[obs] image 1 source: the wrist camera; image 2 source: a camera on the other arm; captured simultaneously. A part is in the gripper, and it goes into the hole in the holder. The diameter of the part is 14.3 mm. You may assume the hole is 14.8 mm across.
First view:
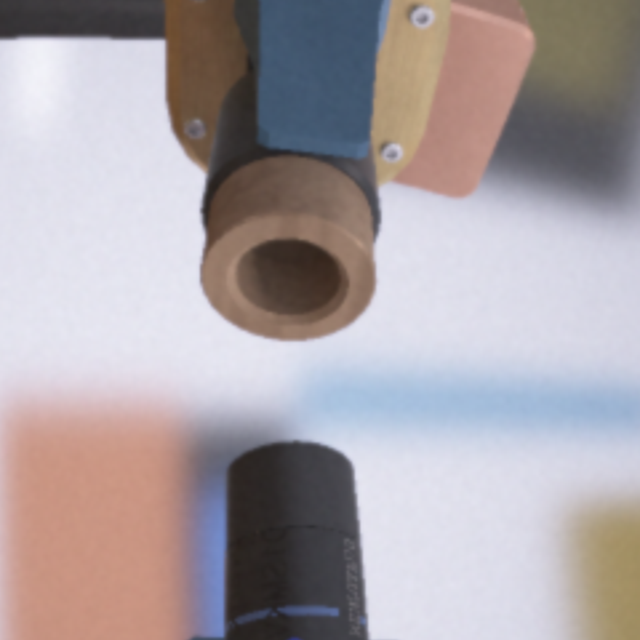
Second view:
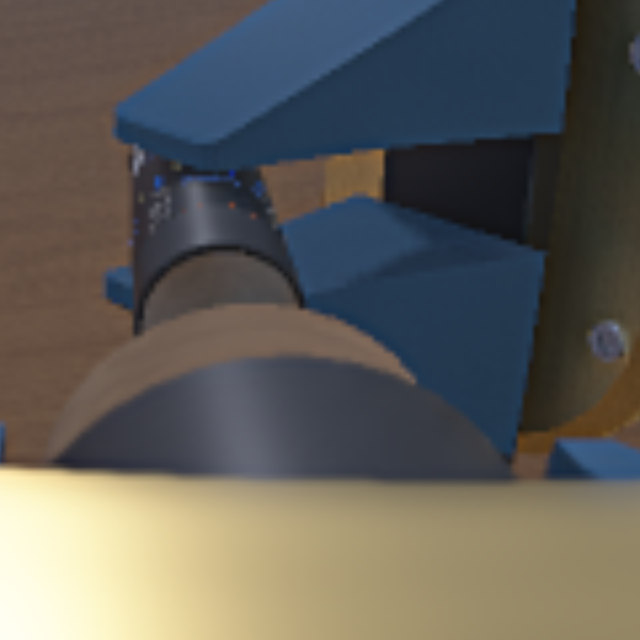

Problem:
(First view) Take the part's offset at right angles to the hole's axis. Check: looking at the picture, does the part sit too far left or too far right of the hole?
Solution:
Too far right
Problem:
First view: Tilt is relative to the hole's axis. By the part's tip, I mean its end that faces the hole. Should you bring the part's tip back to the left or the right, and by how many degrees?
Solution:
The right, 6°
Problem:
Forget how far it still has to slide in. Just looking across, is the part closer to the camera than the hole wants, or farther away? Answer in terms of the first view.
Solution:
closer
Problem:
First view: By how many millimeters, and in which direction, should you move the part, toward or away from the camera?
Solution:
1 mm away from the camera
